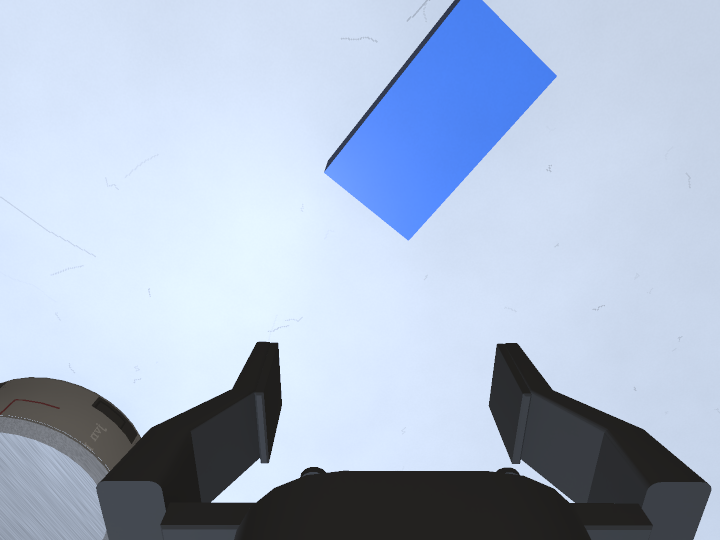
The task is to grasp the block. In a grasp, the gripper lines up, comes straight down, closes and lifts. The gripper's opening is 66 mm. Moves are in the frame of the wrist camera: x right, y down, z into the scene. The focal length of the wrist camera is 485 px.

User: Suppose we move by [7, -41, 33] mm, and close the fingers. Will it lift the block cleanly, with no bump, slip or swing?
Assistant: No.

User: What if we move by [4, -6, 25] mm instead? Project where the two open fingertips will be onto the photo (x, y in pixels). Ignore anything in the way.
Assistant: [302, 343] and [483, 344]

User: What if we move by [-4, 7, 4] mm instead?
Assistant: [271, 393] and [477, 394]
